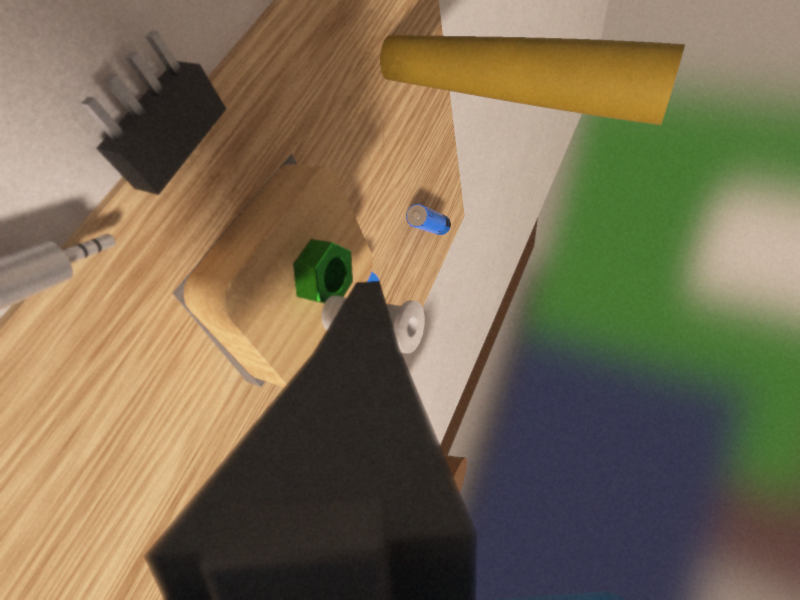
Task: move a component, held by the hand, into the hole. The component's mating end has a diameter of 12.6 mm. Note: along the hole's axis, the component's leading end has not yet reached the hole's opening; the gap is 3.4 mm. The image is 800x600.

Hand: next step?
Swing the component's rear end 3° down in the image, pivoting on its leading end. Shift the component 1.3 cm up in the image and 0.2 cm away from the camera. Then push it straight in.

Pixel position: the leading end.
(332, 313)

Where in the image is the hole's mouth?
(335, 275)

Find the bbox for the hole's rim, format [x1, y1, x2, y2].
[324, 257, 346, 293]

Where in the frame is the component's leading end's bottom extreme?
(329, 331)

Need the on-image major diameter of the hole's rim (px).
36 px

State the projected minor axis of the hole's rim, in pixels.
21 px

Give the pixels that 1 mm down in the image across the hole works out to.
2.8

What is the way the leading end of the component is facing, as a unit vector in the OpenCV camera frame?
[-0.86, -0.12, 0.49]

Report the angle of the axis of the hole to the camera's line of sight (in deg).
55°

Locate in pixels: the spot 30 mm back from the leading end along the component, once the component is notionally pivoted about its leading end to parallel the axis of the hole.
(407, 330)

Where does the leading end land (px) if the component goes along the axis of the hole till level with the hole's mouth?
(325, 311)

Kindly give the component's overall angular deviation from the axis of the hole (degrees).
3°
